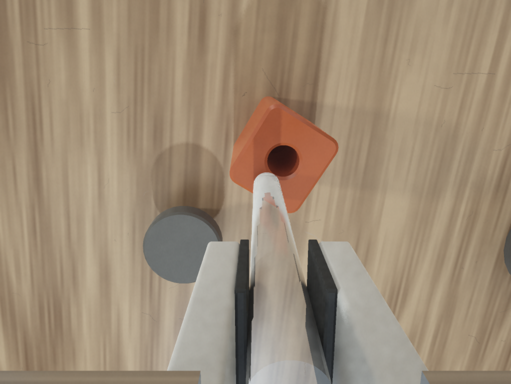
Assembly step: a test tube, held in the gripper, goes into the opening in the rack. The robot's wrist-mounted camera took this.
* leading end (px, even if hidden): (266, 184)
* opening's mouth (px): (283, 161)
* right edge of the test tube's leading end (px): (278, 184)
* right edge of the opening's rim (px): (299, 161)
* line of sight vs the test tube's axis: 13 degrees
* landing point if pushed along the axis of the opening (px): (266, 183)
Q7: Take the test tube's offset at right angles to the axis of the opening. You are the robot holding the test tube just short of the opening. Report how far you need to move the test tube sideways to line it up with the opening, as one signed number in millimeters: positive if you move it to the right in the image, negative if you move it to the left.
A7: +6.2 mm
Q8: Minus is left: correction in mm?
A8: 6.2 mm
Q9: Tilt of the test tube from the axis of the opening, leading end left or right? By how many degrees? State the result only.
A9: right, 2 degrees
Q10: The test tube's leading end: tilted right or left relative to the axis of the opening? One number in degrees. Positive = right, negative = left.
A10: 2
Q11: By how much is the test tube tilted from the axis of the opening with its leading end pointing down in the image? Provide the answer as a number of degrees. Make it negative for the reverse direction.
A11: 3
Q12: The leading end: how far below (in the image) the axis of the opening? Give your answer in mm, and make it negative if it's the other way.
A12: 8.3
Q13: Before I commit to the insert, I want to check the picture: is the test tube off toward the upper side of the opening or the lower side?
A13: It's off toward the lower side in the picture.
